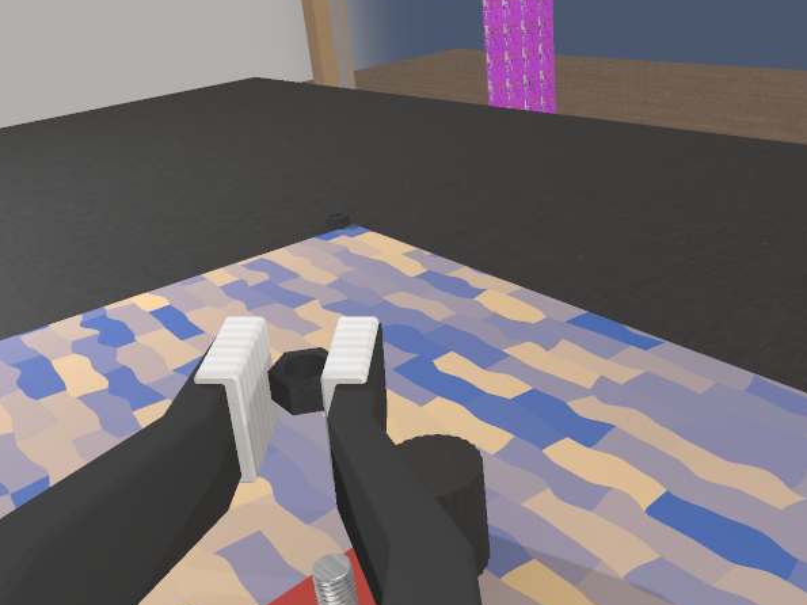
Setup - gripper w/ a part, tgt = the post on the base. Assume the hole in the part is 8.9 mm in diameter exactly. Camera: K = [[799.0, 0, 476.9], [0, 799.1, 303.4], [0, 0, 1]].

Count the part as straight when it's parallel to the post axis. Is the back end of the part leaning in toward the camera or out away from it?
toward

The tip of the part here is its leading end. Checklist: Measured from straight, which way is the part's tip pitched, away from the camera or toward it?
The tip is pitched 5° away from the camera.

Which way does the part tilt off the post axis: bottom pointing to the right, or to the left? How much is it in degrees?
Left, 3 degrees

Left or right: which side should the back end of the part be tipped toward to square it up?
Left

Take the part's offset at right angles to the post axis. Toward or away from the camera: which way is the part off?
Away from the camera

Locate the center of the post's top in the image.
[331, 566]

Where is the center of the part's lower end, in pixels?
[309, 394]

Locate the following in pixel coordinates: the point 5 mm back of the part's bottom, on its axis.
[306, 374]

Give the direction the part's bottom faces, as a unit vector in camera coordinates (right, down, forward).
[0.00, 0.87, 0.49]

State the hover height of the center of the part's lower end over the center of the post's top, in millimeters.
29.5 mm

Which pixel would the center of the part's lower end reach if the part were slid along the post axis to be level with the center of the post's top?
[330, 511]
